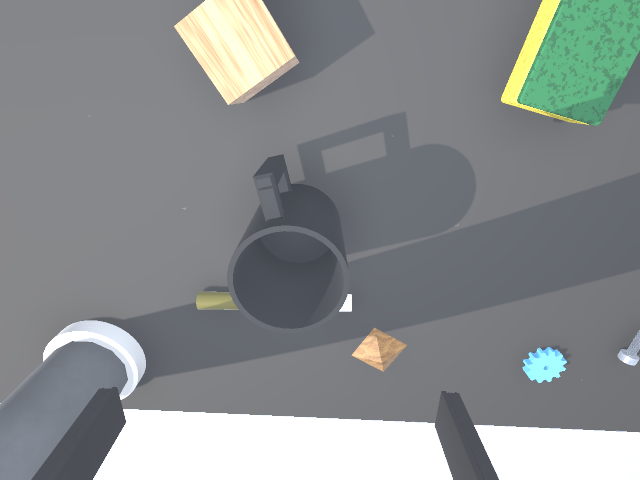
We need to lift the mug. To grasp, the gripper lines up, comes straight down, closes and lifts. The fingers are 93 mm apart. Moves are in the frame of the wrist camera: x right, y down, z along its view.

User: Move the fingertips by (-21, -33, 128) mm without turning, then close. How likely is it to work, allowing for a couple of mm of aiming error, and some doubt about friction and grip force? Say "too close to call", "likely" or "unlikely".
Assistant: unlikely
